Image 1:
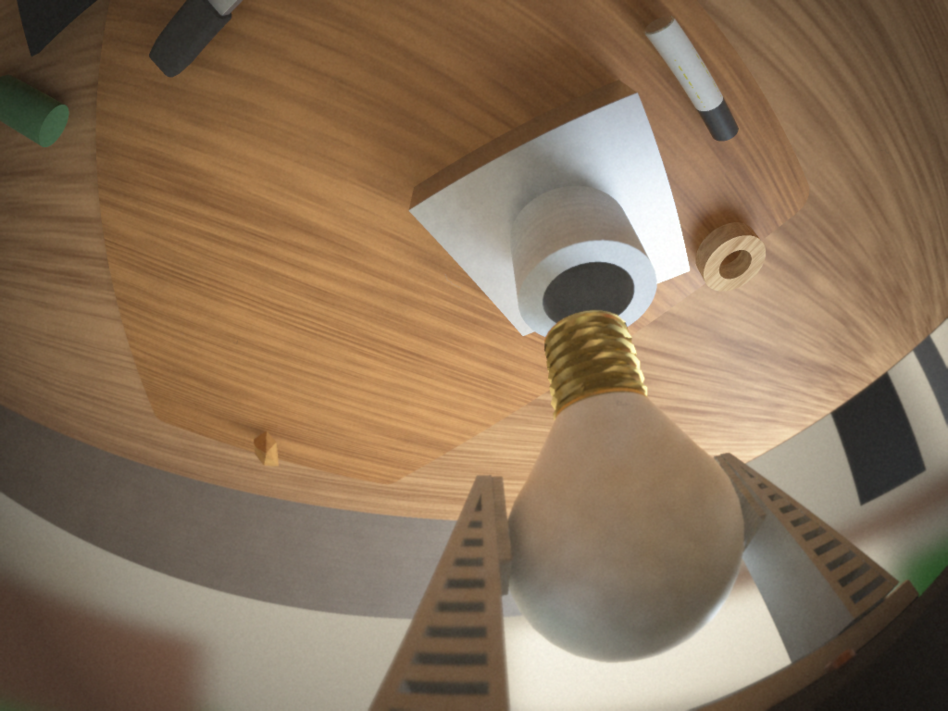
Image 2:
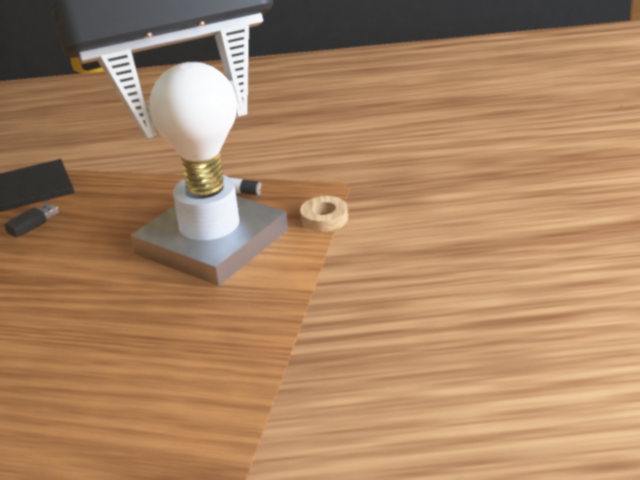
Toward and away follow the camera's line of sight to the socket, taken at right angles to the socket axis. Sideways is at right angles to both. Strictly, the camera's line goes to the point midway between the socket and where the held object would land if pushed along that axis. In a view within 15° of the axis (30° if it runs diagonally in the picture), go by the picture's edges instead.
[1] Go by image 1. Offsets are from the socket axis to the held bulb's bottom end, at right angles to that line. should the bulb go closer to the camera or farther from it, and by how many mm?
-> closer to the camera, 8 mm

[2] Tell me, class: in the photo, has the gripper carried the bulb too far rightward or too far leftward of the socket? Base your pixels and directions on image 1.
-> It has carried it too far leftward.

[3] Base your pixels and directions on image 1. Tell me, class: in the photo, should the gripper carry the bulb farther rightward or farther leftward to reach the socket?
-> It should carry it farther rightward.
